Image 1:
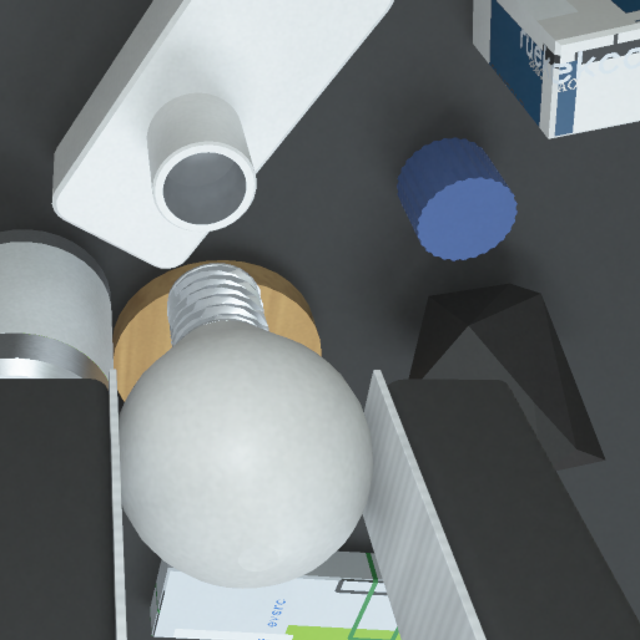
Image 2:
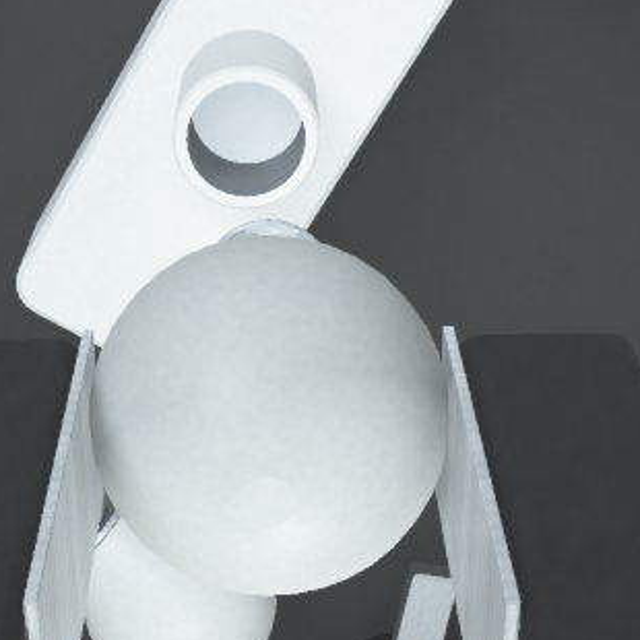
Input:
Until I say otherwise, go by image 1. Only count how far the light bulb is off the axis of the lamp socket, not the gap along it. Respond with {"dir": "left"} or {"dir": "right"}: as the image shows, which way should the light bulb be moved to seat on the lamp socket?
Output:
{"dir": "right"}
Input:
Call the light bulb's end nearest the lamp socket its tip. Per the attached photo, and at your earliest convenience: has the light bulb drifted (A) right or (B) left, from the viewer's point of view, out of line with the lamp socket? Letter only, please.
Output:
B
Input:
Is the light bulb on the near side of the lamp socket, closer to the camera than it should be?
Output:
Yes
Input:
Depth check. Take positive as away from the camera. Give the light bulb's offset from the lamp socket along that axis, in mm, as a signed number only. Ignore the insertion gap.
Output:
-4
